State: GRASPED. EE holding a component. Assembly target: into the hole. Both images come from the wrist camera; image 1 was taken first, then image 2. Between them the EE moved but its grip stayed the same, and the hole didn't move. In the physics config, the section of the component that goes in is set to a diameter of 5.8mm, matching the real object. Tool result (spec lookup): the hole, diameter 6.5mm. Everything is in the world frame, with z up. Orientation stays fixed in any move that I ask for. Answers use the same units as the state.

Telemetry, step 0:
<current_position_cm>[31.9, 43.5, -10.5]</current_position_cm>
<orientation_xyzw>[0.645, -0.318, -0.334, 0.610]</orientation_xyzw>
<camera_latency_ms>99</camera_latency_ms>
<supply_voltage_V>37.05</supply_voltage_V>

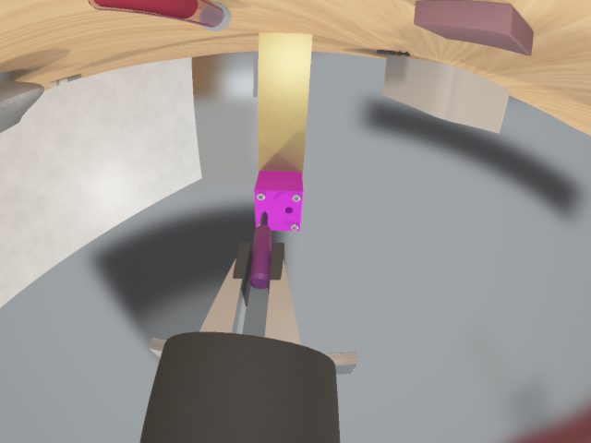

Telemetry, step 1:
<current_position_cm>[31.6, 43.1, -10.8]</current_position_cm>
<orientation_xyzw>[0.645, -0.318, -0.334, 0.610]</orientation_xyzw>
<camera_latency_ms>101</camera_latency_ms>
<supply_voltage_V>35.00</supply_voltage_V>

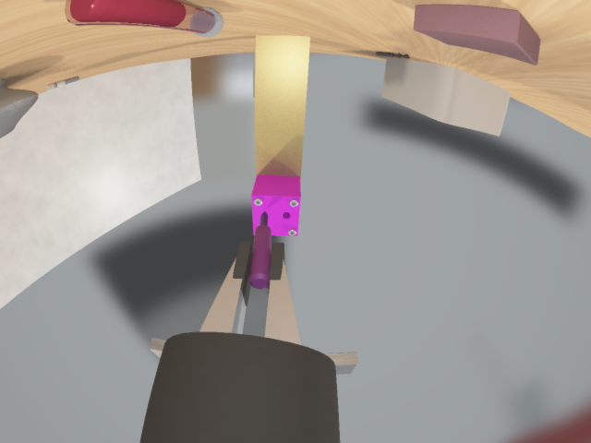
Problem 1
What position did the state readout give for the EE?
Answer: [31.6, 43.1, -10.8]
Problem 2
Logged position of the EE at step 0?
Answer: [31.9, 43.5, -10.5]
